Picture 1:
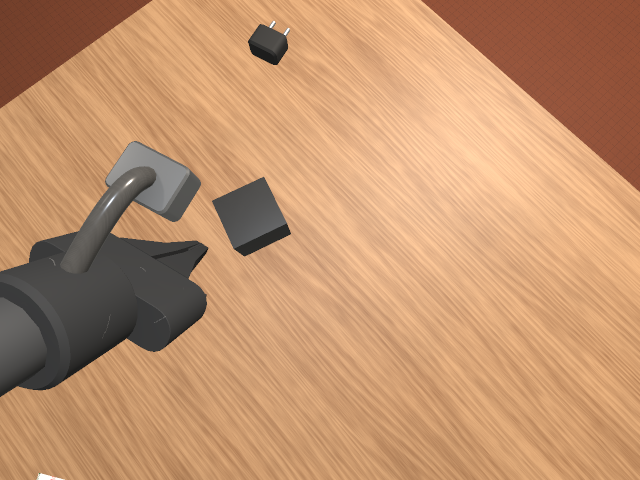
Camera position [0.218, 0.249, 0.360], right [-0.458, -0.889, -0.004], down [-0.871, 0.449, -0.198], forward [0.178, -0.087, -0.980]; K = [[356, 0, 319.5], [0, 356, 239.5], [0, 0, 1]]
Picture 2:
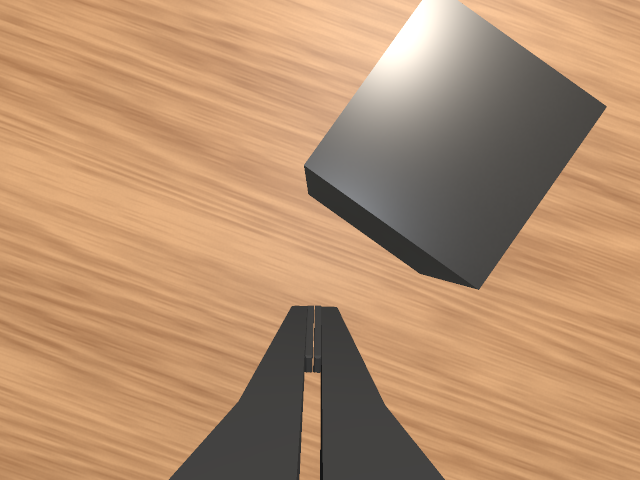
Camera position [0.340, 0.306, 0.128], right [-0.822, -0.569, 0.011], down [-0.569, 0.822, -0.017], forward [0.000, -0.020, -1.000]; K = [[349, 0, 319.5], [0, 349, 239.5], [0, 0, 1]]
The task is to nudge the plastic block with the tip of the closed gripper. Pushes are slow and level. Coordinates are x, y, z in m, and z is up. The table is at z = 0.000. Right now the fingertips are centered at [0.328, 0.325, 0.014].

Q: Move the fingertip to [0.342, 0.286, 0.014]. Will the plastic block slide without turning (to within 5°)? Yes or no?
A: No

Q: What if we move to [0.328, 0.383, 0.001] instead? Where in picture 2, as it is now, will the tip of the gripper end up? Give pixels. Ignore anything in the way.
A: [221, 440]
